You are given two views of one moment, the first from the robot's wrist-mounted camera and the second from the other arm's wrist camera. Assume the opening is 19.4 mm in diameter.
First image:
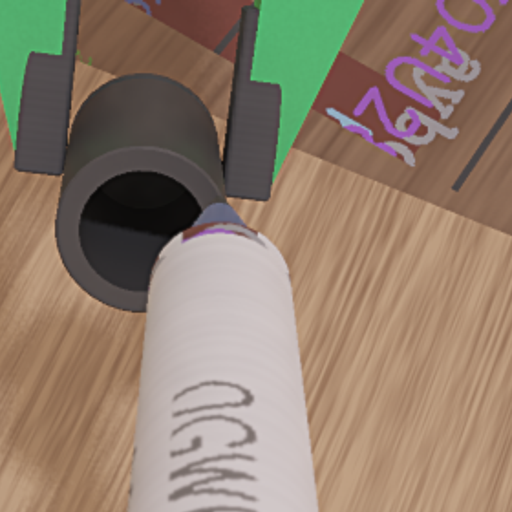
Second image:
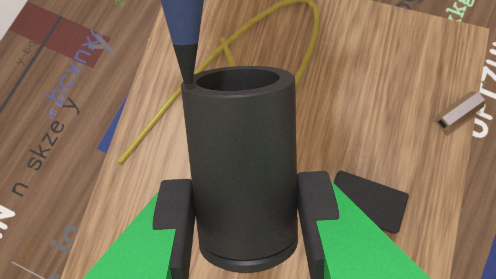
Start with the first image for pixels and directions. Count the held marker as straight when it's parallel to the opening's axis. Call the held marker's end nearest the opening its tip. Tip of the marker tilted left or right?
Right
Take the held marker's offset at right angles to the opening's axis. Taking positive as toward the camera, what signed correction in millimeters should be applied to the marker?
-4.8 mm
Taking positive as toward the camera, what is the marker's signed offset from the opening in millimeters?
+4.8 mm
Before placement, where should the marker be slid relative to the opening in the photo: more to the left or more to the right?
It should be slid more to the left.
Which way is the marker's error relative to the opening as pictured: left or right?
Right
